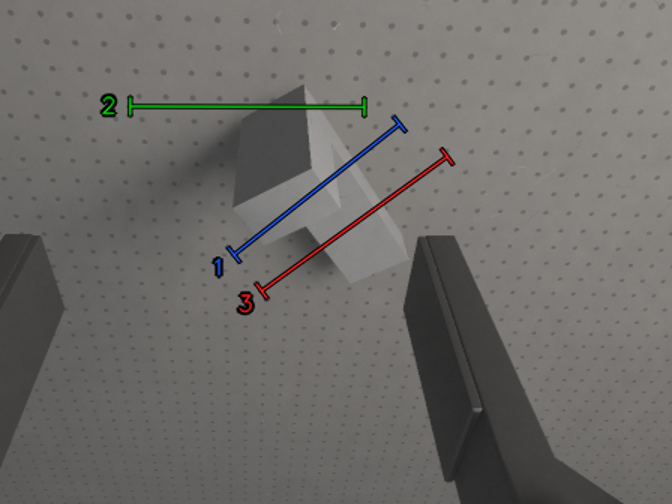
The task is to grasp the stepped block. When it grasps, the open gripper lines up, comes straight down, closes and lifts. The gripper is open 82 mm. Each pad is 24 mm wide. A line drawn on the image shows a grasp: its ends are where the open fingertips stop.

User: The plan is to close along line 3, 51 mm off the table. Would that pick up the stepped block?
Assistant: No
